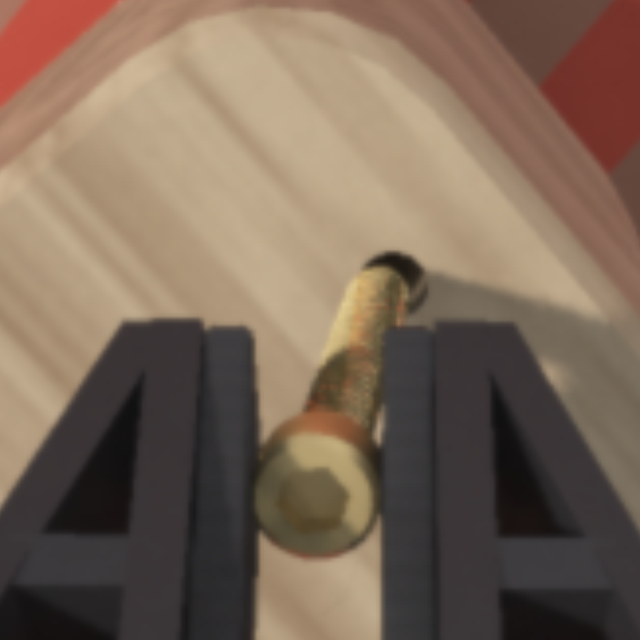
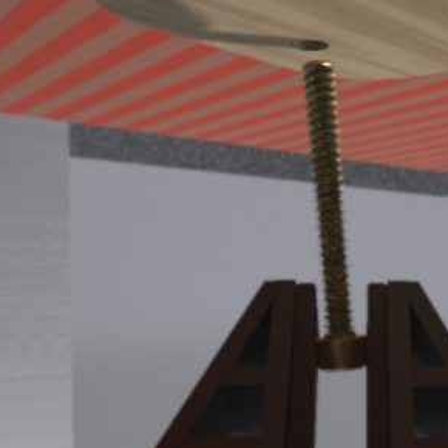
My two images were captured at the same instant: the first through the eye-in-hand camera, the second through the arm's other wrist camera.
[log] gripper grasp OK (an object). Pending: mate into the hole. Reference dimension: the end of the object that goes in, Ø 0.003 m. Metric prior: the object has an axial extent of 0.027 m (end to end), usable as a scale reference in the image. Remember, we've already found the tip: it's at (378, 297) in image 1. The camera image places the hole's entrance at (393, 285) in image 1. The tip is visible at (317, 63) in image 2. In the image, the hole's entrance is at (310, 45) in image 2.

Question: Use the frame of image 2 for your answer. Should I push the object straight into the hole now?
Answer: No. Swing the object's back end 5° left and 2° toward the camera, pivoting on its tip. Move the object 0.7 mm left. Then guide it straight in.
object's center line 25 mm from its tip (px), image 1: (319, 482)
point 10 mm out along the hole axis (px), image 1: (394, 356)
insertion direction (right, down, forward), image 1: [0.01, -0.38, 0.92]
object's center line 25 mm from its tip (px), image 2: (341, 347)
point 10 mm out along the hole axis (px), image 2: (309, 161)
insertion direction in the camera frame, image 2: [0.01, -1.00, -0.06]
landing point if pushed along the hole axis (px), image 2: (317, 45)
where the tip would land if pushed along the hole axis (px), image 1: (378, 286)
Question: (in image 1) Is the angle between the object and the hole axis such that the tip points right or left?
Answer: right
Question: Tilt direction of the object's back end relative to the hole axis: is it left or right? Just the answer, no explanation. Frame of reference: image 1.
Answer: left
